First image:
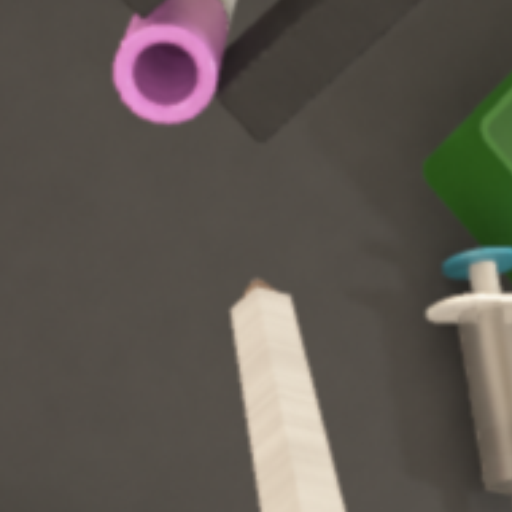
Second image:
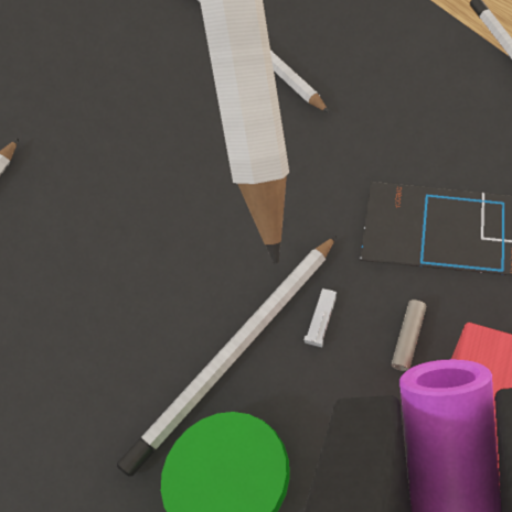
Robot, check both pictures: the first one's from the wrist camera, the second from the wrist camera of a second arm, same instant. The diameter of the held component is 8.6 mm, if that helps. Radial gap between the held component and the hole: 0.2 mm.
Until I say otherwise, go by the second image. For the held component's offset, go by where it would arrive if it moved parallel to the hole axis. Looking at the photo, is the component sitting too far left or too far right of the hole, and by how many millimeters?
Too far left, 24 mm
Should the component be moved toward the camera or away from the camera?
toward the camera
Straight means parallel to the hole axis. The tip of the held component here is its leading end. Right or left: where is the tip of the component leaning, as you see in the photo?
right
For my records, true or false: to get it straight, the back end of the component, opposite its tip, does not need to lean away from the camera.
False
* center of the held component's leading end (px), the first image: [256, 281]
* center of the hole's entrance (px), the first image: [164, 75]
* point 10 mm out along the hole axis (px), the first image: [156, 100]
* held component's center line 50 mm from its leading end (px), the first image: [290, 448]
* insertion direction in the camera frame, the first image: [0.01, -0.47, 0.88]
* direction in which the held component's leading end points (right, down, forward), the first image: [-0.11, -0.38, 0.92]
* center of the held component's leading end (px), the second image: [276, 262]
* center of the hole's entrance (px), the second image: [445, 374]
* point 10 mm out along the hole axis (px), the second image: [440, 309]
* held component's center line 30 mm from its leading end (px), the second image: [243, 65]
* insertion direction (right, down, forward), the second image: [0.08, 0.99, 0.12]
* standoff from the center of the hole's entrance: 18 mm
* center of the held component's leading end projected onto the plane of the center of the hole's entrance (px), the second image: [288, 373]
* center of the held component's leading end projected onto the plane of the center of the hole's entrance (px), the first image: [263, 226]
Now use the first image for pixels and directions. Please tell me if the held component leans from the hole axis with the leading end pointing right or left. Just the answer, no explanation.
left
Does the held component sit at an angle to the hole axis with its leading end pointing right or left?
left
